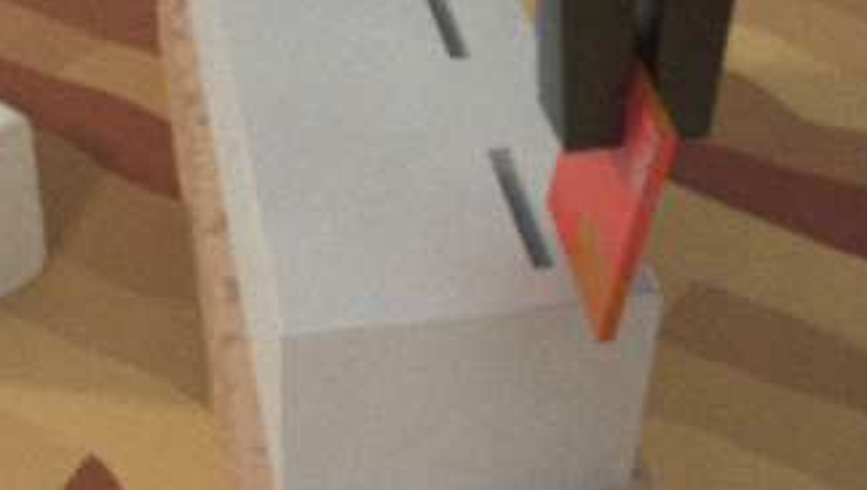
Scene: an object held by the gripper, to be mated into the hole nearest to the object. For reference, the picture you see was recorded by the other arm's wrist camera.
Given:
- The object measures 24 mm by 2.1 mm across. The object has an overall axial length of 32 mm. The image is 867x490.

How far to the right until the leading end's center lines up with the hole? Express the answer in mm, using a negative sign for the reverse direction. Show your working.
Leading end at (578, 270), hole at (521, 205)
Gap along the axis ≈ 1.4 mm
Pushed straight in, it lands at (576, 278)
Its miss has a component of 64.1 px to the right
Scale that way ≈ 8.06 px/mm
Offset = 64.1 / 8.06 = 8.0 mm
So: -8.0
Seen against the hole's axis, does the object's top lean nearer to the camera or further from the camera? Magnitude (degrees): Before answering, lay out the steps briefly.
If it were straight, the object would be seen about 50° from end-on
It's seen about 47° from end-on
Its top leans 50 - 47 = 3° nearer to the camera, so its leading end points further from the camera
So: Nearer, 3 degrees
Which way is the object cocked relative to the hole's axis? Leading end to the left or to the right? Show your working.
Leading end at (578, 270)
30 mm back along its center line: (630, 77)
If it were straight, that would be at (607, 62)
The difference has a component of 24.4 px to the right
At about 9.26 px/mm, that's 24.4 / 9.26 = 2.6 mm
Its top leans asin(2.6 / 30) = 5° that way, so its leading end points to the left
So: Left
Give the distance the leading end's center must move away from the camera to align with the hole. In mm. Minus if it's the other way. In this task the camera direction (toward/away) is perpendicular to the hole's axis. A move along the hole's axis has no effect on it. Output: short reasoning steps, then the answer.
Leading end at (578, 270), hole at (521, 205)
Gap along the axis ≈ 1.4 mm
Pushed straight in, it lands at (576, 278)
Its miss has a component of 65.7 px nearer to the camera
Scale that way ≈ 5.0 px/mm
Offset = 65.7 / 5.0 = 13.1 mm
So: 13.1
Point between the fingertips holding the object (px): (622, 118)
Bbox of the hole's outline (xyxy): [485, 147, 559, 269]
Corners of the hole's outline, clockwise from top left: (485, 149), (510, 147), (559, 267), (533, 269)
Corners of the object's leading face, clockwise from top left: (545, 202), (561, 202), (613, 343), (596, 344)
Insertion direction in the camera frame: [-0.01, 0.78, 0.62]
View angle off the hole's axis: 52 degrees
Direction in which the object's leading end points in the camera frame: [-0.08, 0.72, 0.69]
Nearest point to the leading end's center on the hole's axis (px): (522, 197)
